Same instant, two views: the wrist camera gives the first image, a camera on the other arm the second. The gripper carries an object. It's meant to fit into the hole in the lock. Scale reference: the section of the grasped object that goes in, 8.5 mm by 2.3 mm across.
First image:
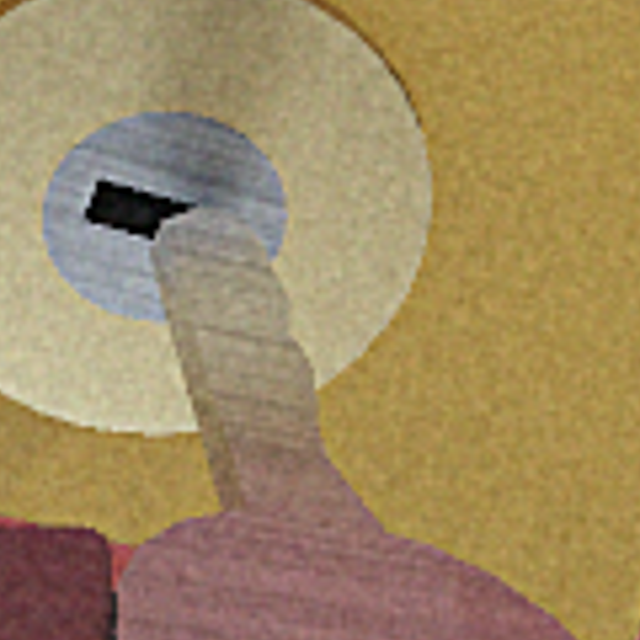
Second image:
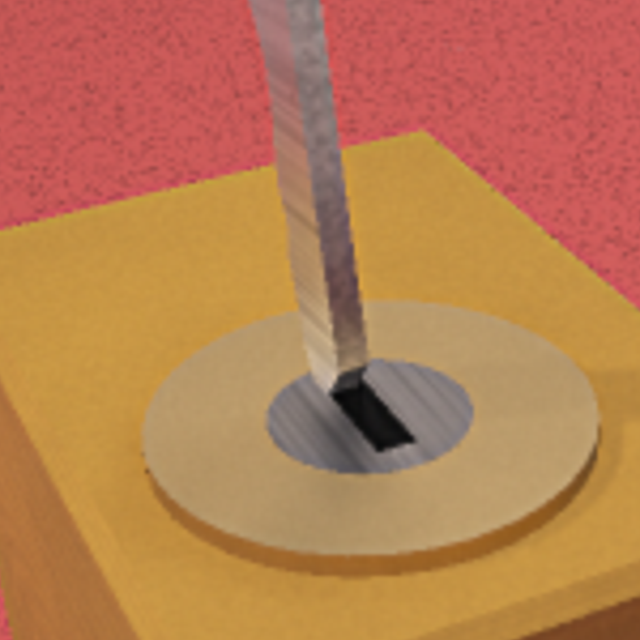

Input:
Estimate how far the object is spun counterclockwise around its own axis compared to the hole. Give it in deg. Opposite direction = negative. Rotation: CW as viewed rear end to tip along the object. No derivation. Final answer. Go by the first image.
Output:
0
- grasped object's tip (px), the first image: (214, 227)
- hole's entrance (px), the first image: (164, 219)
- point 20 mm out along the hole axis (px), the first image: (187, 427)
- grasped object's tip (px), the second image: (335, 382)
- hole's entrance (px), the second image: (369, 414)
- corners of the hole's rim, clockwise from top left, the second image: (323, 388), (362, 377), (418, 441), (377, 453)
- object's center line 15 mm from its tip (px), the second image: (306, 184)
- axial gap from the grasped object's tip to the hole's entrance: 1.7 mm
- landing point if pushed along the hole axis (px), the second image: (336, 403)
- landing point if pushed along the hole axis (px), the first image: (211, 211)
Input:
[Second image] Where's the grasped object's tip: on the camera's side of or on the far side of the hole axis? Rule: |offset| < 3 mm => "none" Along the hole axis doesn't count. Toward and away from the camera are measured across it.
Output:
none
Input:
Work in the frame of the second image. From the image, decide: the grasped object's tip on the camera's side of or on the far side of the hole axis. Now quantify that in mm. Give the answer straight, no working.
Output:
1.7 mm to the far side
